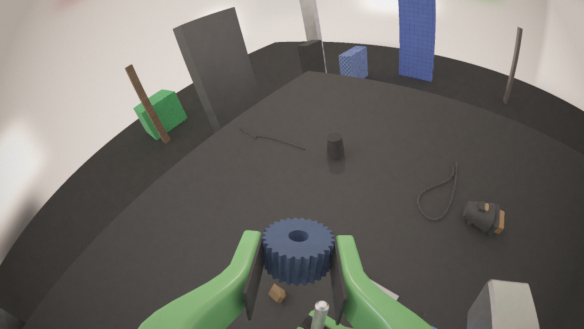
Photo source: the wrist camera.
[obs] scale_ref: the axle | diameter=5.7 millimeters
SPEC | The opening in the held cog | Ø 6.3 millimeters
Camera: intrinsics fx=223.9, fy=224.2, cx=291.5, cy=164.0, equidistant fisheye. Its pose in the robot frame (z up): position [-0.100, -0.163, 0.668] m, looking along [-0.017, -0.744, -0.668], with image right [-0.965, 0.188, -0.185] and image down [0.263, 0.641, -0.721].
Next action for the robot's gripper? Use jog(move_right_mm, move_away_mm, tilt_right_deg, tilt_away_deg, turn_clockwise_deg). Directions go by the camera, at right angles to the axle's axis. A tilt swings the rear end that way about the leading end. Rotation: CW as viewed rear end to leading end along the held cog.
jog(11.1, 2.7, 1, 0, 0)

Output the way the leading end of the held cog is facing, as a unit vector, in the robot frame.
[0.27, 0.39, -0.88]

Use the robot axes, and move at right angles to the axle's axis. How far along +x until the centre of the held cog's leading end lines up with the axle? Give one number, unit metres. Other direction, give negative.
-0.0110

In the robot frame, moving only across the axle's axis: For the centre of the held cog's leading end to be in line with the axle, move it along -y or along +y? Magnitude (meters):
+y, 0.0016 m

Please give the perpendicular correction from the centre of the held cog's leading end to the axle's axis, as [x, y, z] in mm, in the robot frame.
[-11.0, 1.6, -2.9]
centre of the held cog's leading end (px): (297, 262)
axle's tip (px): (322, 304)
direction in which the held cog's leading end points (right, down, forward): [-0.03, 0.96, 0.29]

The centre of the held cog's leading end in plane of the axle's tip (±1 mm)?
no
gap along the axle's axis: 0.0246 m
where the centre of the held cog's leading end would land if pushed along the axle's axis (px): (293, 305)
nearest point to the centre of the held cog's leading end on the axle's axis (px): (331, 260)
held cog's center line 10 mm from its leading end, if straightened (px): (298, 237)
